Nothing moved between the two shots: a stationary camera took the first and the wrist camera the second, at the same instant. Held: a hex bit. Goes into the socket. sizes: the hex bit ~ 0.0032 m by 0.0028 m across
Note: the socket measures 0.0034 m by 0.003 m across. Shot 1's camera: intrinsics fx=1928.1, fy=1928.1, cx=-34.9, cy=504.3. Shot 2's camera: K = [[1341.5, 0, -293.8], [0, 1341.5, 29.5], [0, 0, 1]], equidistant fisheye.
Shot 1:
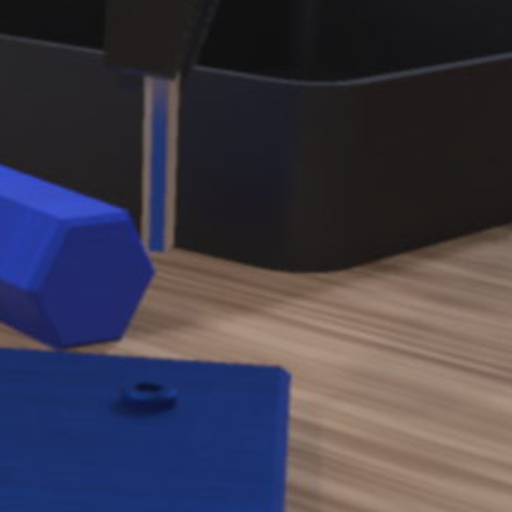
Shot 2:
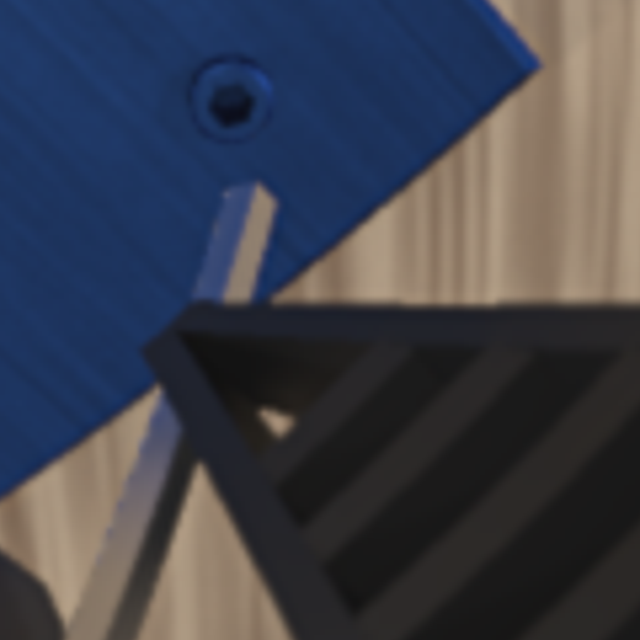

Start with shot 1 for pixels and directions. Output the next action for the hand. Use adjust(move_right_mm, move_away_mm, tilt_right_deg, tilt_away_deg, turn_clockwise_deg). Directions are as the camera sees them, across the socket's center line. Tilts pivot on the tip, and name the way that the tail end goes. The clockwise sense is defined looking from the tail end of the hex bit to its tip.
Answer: adjust(-0.1, 0.0, 2, 19, 0)
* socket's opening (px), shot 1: (149, 387)
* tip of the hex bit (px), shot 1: (157, 246)
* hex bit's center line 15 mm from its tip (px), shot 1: (160, 113)
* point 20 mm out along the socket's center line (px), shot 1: (159, 197)
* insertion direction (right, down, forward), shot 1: [-0.02, 0.93, 0.37]
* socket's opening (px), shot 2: (231, 105)
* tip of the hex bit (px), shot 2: (249, 202)
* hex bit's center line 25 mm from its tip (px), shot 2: (135, 547)
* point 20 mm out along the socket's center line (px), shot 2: (254, 242)
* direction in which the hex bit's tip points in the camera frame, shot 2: [0.48, -0.50, 0.72]
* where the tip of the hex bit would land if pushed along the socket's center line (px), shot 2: (232, 106)
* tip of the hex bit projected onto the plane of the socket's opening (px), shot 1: (149, 387)
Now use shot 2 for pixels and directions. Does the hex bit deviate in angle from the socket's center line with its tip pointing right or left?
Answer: right
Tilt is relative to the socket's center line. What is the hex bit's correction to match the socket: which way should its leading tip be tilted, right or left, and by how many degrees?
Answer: Left, 16 degrees
